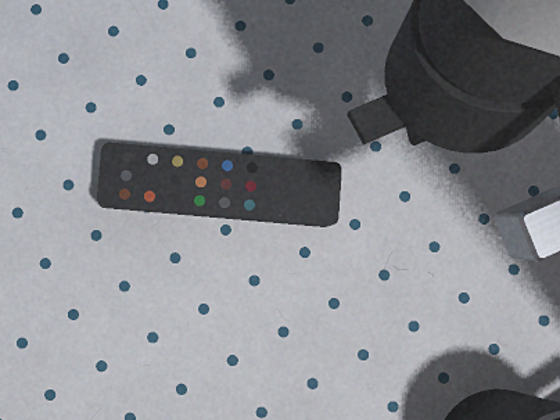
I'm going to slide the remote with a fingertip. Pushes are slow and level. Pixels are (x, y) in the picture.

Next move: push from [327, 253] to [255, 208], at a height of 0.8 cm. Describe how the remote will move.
It slides, and turns counterclockwise by about 10° (seen from above).
